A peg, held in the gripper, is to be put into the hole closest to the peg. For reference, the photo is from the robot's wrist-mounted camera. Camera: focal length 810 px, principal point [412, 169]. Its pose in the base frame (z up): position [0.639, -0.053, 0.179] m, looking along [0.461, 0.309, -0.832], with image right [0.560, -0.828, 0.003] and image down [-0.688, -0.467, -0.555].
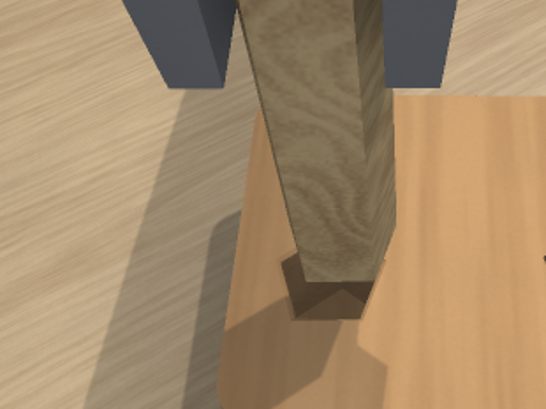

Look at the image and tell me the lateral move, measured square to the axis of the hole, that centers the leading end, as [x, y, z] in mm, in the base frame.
[1.8, 6.5, 0.0]

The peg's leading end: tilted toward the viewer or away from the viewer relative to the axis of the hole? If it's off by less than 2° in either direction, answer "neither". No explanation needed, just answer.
neither

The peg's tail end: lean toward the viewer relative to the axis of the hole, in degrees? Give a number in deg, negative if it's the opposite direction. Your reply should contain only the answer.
0.0

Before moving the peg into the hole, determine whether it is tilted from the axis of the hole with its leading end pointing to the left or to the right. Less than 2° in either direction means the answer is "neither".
neither

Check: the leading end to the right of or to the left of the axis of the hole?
right

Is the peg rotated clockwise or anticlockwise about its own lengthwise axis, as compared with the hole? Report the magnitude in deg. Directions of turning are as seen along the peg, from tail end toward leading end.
0.9° anticlockwise

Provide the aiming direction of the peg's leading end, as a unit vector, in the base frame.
[0.00, 0.00, -1.00]

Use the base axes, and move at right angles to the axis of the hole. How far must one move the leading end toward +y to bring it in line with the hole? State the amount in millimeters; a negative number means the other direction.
6.5

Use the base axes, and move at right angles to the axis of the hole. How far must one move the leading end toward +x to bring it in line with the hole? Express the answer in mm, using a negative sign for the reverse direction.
1.8

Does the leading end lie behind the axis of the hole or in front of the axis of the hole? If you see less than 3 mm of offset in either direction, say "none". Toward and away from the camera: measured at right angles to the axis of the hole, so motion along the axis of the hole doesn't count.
in front

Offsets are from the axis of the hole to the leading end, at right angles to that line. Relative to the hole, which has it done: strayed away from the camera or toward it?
toward
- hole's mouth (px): [329, 276]
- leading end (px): [342, 239]
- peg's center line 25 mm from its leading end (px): [330, 154]
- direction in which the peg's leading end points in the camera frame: [0.00, 0.55, 0.83]
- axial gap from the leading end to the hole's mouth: 24.0 mm
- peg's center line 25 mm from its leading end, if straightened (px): [330, 154]
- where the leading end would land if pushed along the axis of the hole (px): [351, 300]
